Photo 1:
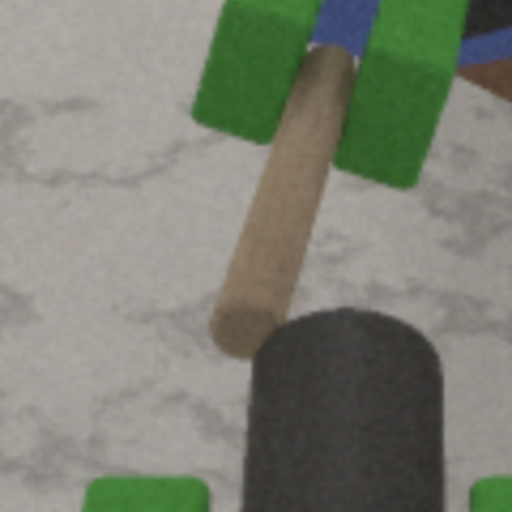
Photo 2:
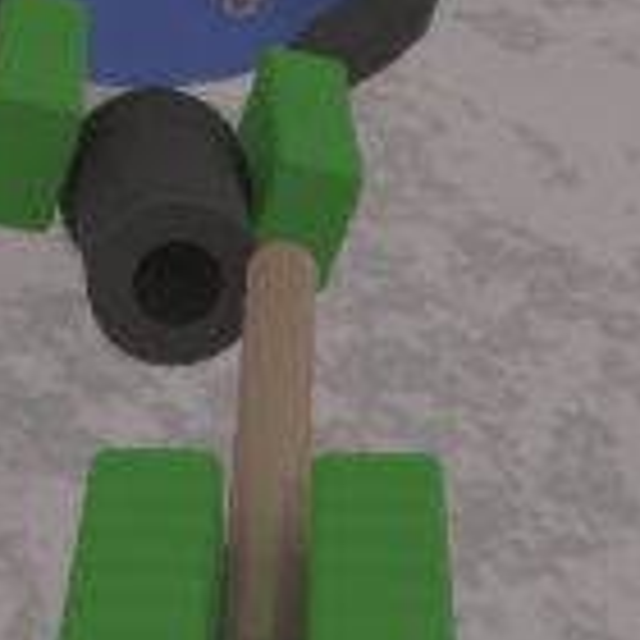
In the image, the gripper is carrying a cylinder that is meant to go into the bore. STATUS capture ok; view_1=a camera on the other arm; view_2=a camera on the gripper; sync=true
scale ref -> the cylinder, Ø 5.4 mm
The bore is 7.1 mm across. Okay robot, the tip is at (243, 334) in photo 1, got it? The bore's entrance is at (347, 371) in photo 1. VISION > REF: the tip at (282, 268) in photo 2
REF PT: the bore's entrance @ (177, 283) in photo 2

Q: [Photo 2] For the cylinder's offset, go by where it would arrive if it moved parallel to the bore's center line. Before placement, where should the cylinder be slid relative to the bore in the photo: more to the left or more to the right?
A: It should be slid more to the left.

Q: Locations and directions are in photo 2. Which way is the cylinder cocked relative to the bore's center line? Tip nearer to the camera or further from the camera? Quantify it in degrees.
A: 8 degrees nearer

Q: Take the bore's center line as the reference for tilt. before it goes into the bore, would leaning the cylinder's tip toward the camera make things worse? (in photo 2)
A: yes
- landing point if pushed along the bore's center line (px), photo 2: (281, 265)

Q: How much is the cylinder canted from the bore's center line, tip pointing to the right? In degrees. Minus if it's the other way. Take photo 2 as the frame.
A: +12

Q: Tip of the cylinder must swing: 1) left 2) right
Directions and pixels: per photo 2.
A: 1
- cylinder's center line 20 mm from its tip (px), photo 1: (288, 196)
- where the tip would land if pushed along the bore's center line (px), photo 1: (243, 341)
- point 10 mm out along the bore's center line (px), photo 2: (189, 333)
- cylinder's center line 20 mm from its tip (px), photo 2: (274, 422)
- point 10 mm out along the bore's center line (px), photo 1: (350, 273)
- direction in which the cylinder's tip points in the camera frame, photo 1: [-0.11, 0.39, -0.91]
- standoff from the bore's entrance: 0.07 cm

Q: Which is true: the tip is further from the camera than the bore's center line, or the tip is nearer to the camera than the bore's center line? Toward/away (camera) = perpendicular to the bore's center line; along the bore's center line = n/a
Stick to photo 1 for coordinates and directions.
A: nearer

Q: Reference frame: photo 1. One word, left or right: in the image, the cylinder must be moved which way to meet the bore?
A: right

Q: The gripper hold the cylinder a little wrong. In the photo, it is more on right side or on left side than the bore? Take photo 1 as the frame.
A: Left side
